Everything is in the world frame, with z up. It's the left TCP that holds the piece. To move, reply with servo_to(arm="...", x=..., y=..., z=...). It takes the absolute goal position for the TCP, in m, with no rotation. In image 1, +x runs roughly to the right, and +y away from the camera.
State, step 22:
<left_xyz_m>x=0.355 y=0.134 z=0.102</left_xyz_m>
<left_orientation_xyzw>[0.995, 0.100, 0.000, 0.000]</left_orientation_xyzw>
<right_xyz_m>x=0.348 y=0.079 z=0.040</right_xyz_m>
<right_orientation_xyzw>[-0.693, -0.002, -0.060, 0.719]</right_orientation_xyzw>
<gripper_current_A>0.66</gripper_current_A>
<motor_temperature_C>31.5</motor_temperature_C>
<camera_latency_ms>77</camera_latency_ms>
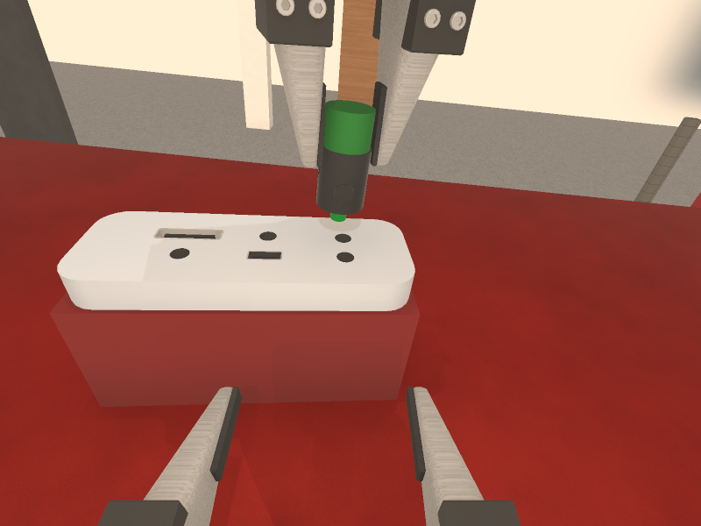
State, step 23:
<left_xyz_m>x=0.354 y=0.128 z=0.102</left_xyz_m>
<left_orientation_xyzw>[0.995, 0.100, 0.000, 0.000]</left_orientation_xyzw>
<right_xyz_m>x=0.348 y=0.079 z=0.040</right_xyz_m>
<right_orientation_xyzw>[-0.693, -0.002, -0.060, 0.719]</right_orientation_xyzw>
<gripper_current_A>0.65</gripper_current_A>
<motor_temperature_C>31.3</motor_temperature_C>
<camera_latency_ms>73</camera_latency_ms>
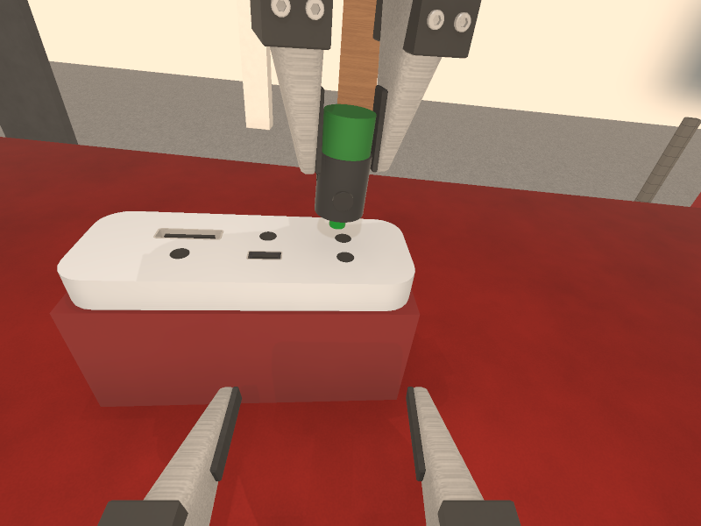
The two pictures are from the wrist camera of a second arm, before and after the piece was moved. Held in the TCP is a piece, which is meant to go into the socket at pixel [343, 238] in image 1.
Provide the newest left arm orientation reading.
[0.995, 0.100, 0.000, 0.000]

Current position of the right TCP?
x=0.348 y=0.079 z=0.040

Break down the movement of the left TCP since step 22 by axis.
x=-0.001 y=-0.006 z=0.000
